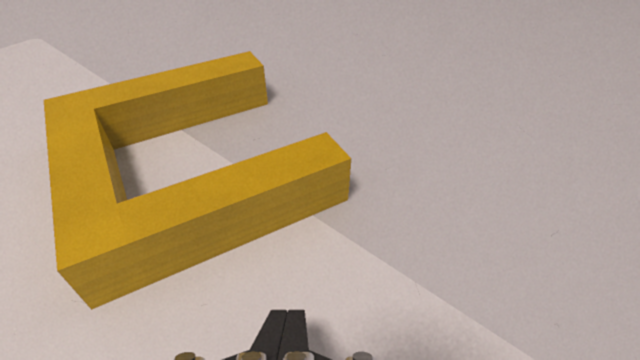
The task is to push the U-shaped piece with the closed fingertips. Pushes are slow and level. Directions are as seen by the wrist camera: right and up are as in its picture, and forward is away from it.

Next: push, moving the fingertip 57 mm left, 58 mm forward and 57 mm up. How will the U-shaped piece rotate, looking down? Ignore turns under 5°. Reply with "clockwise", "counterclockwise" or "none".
none

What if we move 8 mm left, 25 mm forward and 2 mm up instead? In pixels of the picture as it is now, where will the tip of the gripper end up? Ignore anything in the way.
(272, 302)

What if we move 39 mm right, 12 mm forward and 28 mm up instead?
(396, 242)
